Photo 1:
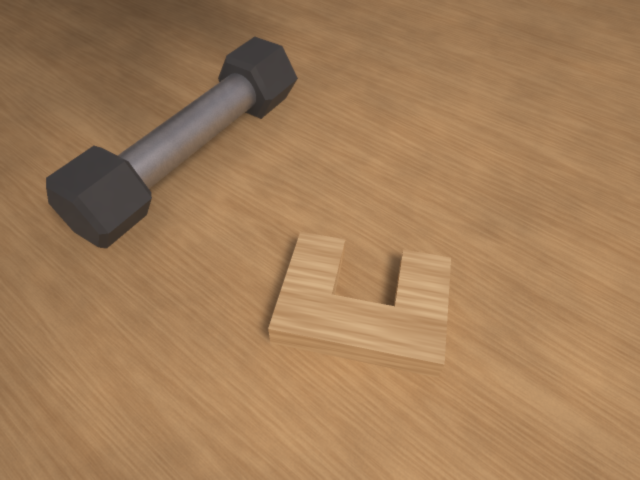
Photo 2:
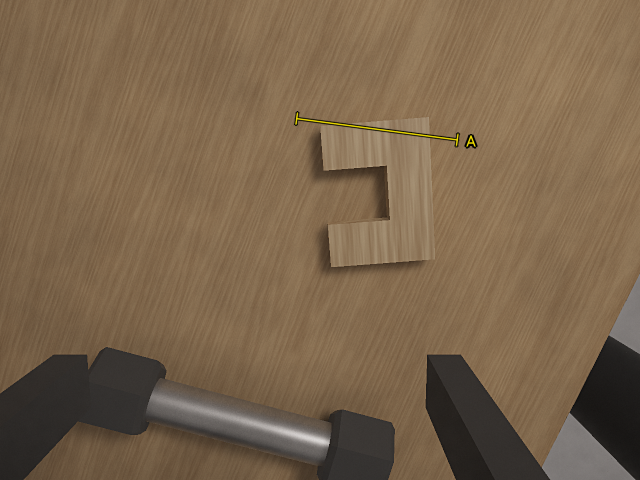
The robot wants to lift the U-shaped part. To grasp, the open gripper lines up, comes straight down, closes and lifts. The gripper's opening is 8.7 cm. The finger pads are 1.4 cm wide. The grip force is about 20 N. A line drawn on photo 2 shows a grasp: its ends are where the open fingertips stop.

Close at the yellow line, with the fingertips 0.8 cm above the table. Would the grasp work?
Yes.
